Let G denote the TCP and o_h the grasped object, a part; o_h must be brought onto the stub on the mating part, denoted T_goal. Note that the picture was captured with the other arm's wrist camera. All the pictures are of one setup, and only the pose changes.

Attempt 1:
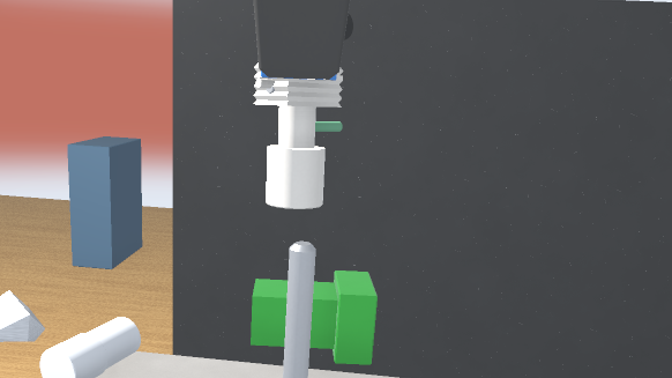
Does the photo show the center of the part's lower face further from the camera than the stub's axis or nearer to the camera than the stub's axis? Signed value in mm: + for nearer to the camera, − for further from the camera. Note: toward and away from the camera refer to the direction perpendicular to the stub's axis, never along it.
2
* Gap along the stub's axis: 11 mm

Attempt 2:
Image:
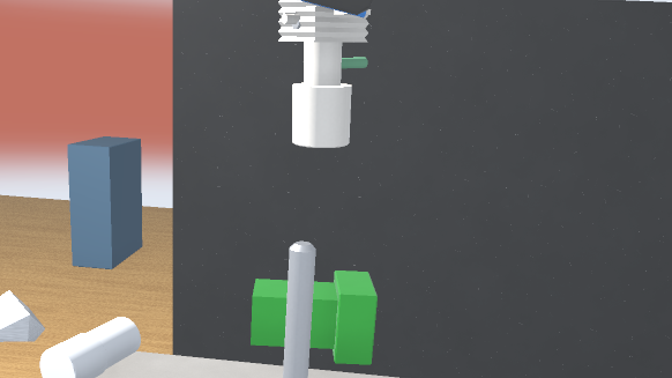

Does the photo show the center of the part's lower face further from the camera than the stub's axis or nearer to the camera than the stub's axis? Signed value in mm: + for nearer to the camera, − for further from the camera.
-1
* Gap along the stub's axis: 26 mm

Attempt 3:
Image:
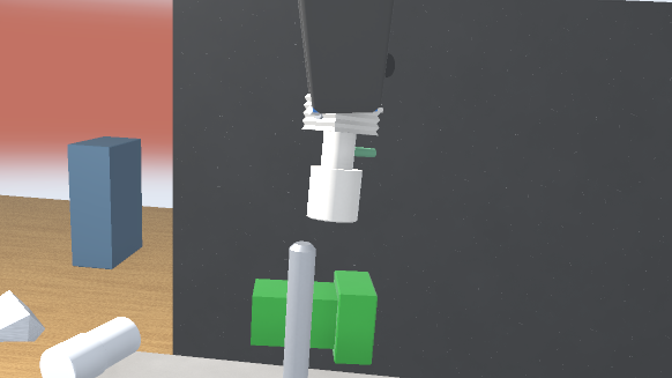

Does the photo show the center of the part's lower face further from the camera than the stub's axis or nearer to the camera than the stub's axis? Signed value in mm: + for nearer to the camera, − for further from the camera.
-16
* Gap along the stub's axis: 3 mm

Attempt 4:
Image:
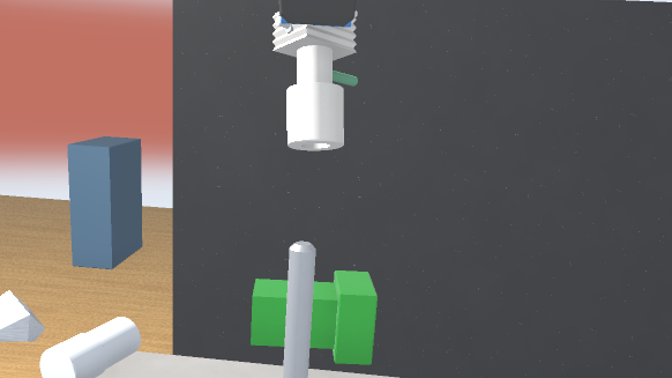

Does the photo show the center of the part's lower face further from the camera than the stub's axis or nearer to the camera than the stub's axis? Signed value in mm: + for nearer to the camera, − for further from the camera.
-2
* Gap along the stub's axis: 25 mm

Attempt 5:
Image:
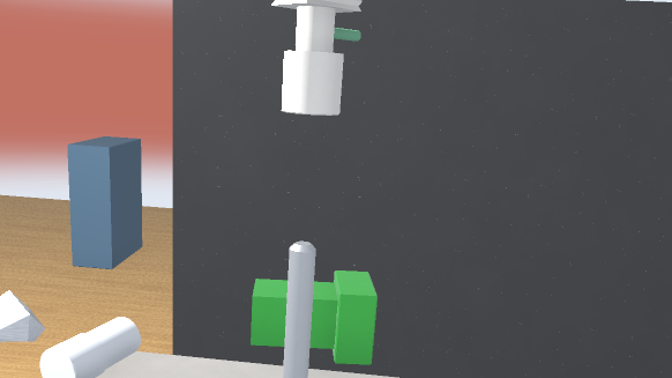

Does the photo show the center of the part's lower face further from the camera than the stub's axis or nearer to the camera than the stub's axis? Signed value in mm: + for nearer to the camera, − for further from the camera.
0
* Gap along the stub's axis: 33 mm

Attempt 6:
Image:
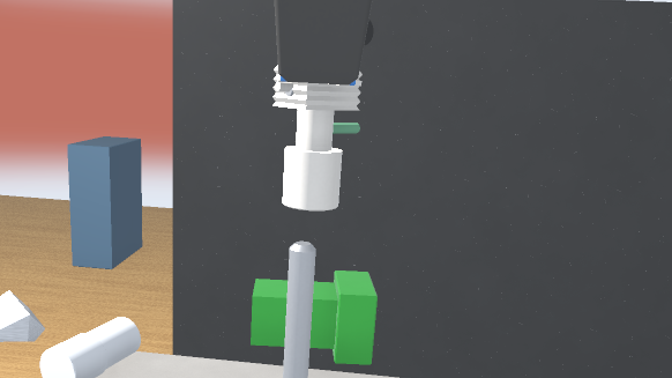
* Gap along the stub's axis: 10 mm

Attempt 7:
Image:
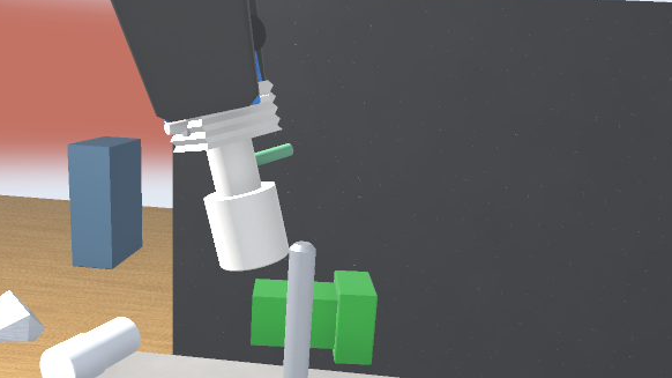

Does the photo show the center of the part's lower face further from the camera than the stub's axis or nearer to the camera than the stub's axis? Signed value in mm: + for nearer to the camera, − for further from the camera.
33
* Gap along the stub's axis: 6 mm

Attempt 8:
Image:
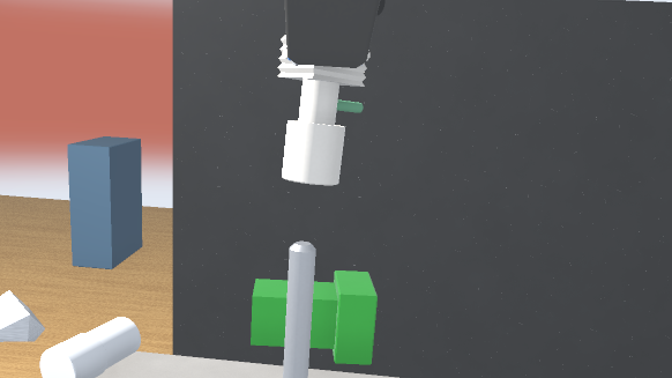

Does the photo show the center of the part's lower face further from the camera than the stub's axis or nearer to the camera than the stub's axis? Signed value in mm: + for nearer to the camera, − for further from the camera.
2
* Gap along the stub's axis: 17 mm
